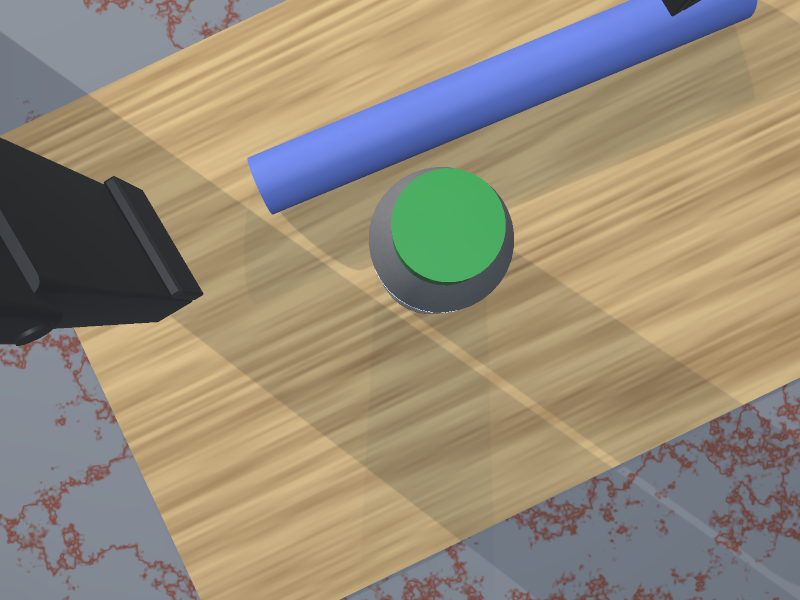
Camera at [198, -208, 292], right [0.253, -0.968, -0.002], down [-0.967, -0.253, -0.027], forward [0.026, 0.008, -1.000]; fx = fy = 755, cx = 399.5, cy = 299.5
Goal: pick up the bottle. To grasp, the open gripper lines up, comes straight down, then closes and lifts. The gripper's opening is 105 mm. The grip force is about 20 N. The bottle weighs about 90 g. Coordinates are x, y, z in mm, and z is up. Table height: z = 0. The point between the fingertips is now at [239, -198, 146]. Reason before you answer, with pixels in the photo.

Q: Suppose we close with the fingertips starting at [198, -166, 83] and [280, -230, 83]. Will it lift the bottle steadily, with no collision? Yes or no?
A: Open fingertips: [254, 283] and [554, 55]
Their height above the table: 83 mm
Way in: clear.
The fingers overlap it by 25 mm from their tips.
They meet a corner or a slope.
That's too steep for friction to hold.
Answer: No
